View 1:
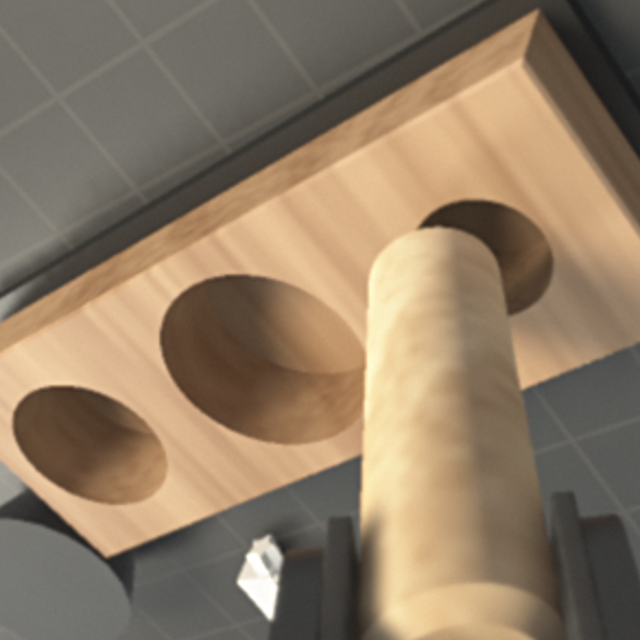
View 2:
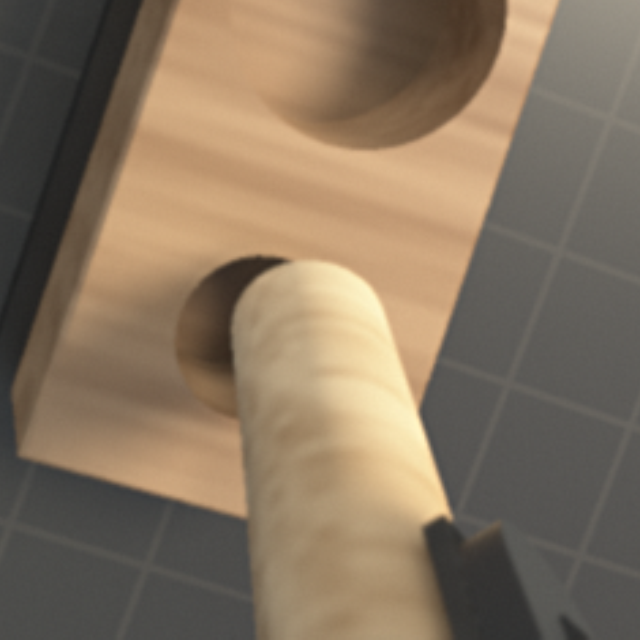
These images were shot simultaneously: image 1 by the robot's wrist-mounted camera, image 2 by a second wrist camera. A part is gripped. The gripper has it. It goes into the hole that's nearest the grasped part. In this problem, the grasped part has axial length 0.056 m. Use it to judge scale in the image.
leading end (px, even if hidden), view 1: (434, 274)
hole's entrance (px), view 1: (481, 260)
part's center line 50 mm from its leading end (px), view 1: (459, 608)
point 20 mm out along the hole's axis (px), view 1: (454, 357)
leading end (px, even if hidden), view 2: (306, 321)
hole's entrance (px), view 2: (257, 338)
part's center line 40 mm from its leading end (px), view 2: (359, 583)
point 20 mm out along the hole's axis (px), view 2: (308, 414)
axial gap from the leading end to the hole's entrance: 0.0042 m
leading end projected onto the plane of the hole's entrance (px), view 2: (296, 308)
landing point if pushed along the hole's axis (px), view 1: (440, 256)
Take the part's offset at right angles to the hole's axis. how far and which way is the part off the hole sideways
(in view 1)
5.6 mm left
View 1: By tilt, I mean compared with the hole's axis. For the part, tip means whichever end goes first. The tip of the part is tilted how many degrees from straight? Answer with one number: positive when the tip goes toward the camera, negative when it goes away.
-5°
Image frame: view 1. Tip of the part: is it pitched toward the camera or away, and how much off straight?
Away, 5°
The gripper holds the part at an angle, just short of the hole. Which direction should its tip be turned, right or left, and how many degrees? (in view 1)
Right, 14 degrees
